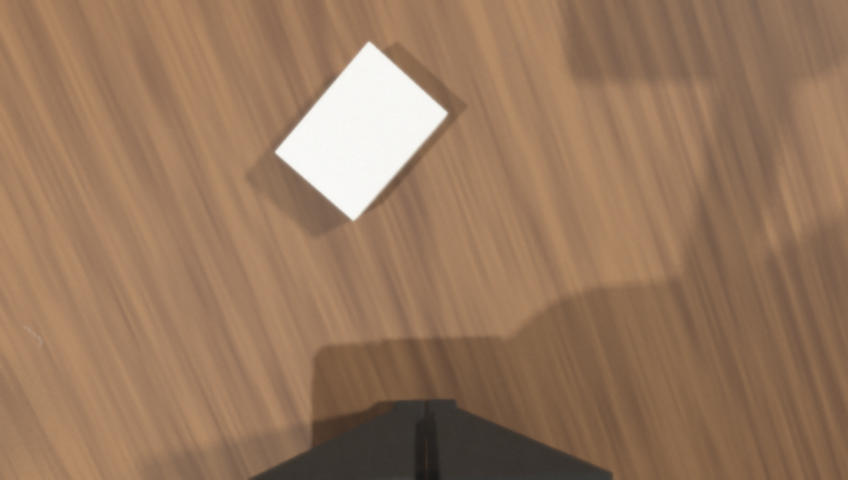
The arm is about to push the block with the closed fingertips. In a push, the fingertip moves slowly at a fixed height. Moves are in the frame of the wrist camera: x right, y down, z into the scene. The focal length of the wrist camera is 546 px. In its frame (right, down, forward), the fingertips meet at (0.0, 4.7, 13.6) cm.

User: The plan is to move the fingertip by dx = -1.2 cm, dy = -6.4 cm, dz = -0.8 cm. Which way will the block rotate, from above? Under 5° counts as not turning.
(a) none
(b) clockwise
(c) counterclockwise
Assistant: b
